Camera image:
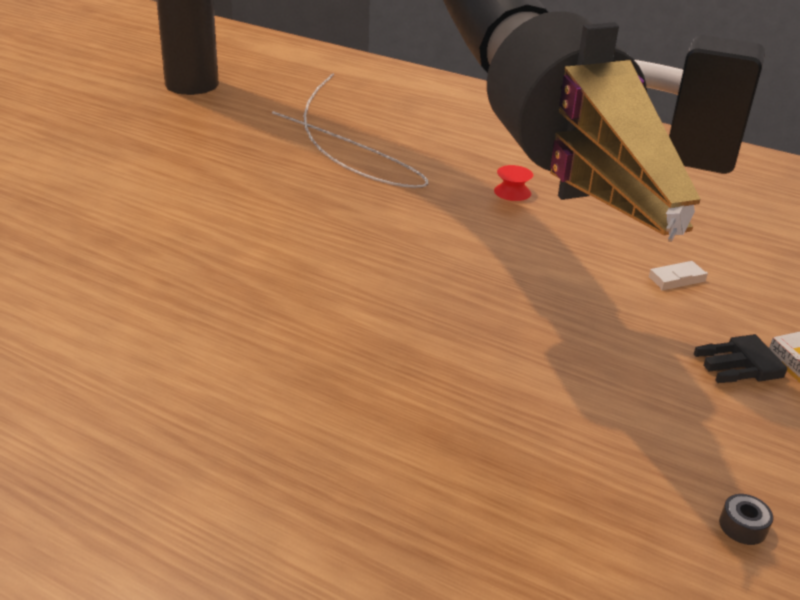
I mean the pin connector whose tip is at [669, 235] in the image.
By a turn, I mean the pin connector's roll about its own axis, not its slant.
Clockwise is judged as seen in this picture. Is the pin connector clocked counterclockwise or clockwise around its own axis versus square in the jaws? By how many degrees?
counterclockwise, 20 deg

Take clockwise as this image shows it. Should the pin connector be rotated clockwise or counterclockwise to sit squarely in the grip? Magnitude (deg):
clockwise, 20 deg

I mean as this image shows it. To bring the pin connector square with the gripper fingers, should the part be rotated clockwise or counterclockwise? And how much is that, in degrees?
clockwise, 20 deg

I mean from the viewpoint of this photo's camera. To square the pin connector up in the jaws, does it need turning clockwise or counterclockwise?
clockwise
